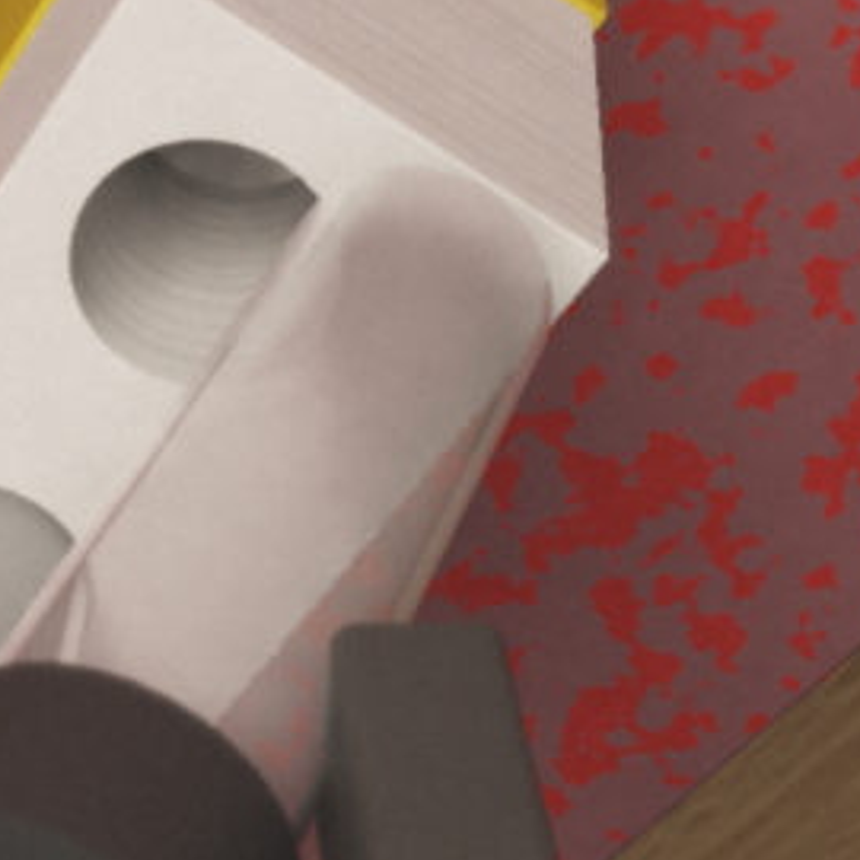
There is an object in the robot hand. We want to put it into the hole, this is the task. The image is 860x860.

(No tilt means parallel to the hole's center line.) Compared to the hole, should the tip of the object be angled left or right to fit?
Left.
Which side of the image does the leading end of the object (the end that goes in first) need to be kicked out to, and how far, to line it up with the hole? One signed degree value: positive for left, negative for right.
13°
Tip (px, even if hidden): (419, 288)
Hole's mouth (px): (204, 266)
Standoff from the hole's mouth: 6.3 mm
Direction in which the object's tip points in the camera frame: [0.36, -0.53, 0.76]
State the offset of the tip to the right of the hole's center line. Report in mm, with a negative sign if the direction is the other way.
17.9
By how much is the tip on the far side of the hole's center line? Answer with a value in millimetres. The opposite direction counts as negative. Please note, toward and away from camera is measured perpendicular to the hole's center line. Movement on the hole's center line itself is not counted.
-3.5
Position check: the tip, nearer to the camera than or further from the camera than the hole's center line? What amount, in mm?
Nearer, 3.5 mm
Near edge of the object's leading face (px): (436, 177)
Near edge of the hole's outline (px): (217, 139)
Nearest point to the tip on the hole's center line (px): (197, 301)
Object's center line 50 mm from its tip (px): (231, 608)
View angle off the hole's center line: 27°
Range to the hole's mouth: 22.8 cm
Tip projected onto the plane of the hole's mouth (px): (421, 253)
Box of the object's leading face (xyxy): [302, 174, 541, 397]
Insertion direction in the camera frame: [0.14, -0.57, 0.81]
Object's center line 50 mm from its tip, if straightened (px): (401, 634)
